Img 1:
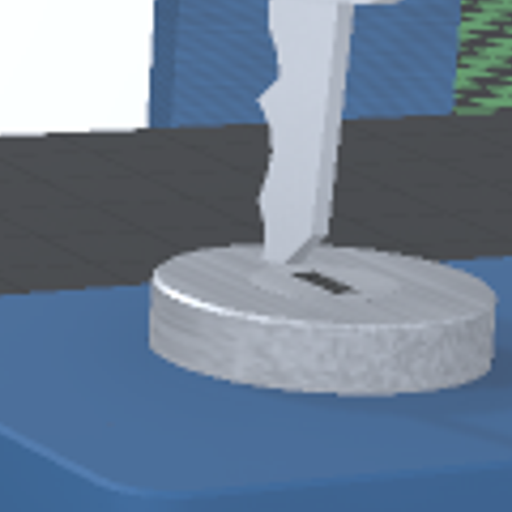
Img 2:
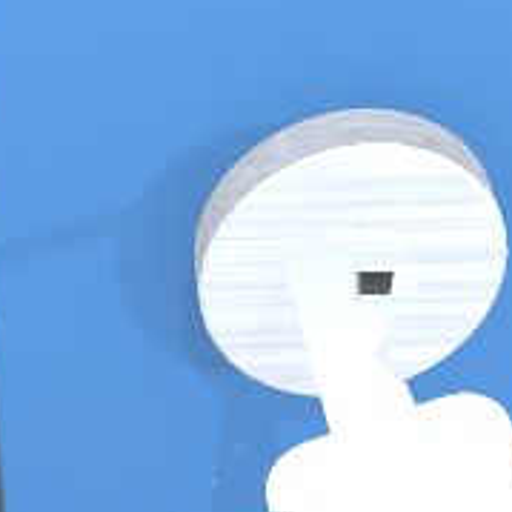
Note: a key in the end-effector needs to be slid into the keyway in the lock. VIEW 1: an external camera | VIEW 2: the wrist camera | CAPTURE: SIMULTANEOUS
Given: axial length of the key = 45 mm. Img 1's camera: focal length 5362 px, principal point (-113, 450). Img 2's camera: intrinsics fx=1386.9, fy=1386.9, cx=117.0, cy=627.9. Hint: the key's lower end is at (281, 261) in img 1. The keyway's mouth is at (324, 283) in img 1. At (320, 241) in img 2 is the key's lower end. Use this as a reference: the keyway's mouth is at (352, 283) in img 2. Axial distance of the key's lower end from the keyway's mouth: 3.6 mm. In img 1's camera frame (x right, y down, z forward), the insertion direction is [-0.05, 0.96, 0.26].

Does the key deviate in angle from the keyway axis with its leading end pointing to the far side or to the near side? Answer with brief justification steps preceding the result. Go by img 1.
If it were straight, the key would be seen about 77° from end-on
It's seen about 84° from end-on
Its rear end leans 84 - 77 = 7° to the far side, so its leading end points to the near side
So: Near side
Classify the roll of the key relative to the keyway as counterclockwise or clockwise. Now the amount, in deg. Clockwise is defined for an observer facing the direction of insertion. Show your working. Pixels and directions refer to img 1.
Across its leading end, its midline runs from (271, 260) to (291, 263)
Matched to the keyway, that would run from (274, 260) to (288, 263)
So it's rolled about 21° counterclockwise
So: 21° counterclockwise
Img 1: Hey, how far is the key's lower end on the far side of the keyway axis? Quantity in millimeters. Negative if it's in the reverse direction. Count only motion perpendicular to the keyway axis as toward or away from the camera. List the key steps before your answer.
Img 1: leading end at (281, 261), keyway at (324, 283)
Img 2: leading end at (320, 241), keyway at (352, 283)
Let g be the gap along the axis, d the offset away from img 1's camera, and s the offset to the right in img 1
s ≈ -4.0 mm
In img 1 it looks 1.6 mm out along the axis: 0.97 g + 0.23 d = 1.6
In img 2 it looks -2.0 mm across the axis (right is positive): 0.63 d - 0.78 s = -2.0
Solving: g = 3.6 mm, d = -8.1 mm
So: -8.1
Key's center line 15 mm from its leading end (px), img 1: (300, 95)
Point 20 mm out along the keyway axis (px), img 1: (340, 67)
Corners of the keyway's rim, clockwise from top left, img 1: (287, 273), (314, 271), (362, 292), (334, 294)
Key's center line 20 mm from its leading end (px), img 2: (367, 398)
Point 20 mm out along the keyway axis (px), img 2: (384, 418)
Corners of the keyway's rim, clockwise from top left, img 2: (314, 272), (394, 270), (389, 293), (311, 296)
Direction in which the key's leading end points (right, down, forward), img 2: [-0.13, -0.84, 0.53]
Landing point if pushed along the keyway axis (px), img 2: (315, 219)
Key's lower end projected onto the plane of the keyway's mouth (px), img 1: (278, 300)
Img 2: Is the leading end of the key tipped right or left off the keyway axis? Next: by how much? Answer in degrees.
3° left
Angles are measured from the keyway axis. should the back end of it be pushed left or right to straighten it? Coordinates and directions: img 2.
left
